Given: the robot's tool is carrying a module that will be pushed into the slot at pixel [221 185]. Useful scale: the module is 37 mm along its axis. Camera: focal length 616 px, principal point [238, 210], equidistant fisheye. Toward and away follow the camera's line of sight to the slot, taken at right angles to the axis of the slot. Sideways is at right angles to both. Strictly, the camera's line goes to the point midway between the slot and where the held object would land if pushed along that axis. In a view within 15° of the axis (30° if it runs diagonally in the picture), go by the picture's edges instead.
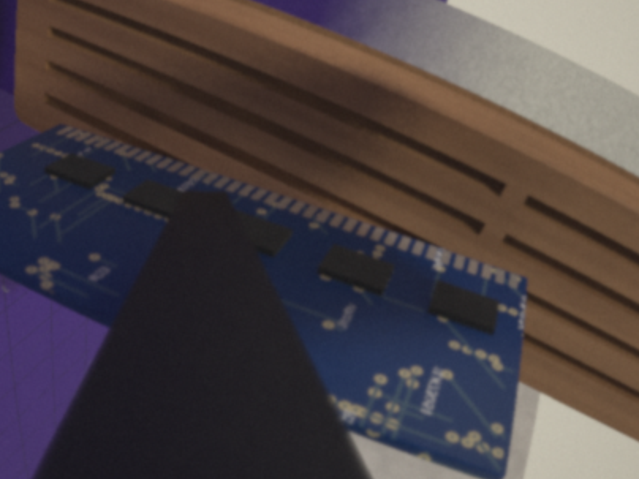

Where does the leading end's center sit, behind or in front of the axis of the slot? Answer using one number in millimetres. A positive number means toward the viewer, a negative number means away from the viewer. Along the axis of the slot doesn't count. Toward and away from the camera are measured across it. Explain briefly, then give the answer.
Leading end at [268, 194], slot at [221, 185]
Gap along the axis ≈ 4.4 mm
Pushed straight in, it lands at [281, 182]
Its miss has a component of 45.8 px toward the viewer
Scale that way ≈ 4.92 px/mm
Offset = 45.8 / 4.92 = 9.3 mm
So: 9.3
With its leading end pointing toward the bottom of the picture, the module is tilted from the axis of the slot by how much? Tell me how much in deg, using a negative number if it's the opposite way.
1
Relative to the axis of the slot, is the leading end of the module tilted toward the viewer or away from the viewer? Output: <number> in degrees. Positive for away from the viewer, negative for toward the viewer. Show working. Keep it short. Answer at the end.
Leading end at [268, 194]
10 mm back along its center line: [239, 223]
If it were straight, that would be at [236, 227]
The difference has a component of 5.3 px toward the viewer
At about 5.47 px/mm, that's 5.3 / 5.47 = 1.0 mm
Its rear end leans asin(1.0 / 10) = 6° that way, so its leading end points away from the viewer
So: 6
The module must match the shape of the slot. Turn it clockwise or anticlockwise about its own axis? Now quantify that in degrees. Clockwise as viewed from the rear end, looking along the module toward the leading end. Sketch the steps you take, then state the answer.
Across its leading end, its midline runs from [69, 129] to [514, 278]
Matched to the slot, that would run from [71, 102] to [499, 306]
So it's rolled about 8° anticlockwise
So: 8° clockwise
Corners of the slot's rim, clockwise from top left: [48, 94], [440, 289], [434, 299], [48, 104]
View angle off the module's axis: 33°
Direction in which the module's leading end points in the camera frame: [0.43, -0.40, 0.81]
